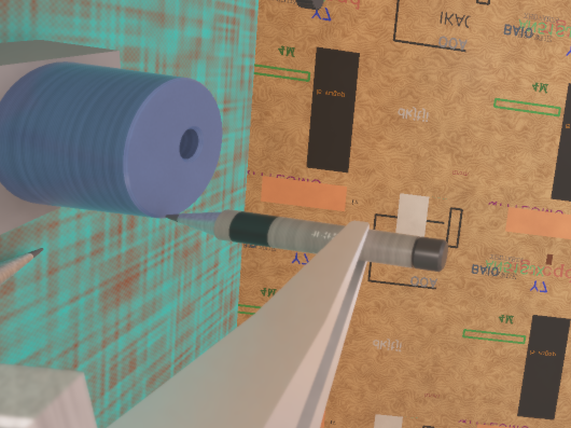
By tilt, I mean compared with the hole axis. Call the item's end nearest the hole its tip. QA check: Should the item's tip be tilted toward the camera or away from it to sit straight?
The tip should be tilted 7° toward the camera.

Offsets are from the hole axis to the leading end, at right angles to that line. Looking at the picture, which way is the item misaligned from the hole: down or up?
Down

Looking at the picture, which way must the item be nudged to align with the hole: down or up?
Up

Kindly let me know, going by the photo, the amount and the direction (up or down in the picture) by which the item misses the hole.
Down, 27.0 mm

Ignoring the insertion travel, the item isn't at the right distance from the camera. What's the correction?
Move it farther from the camera.

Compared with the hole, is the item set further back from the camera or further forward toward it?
Further forward

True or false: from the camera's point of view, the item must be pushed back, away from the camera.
True
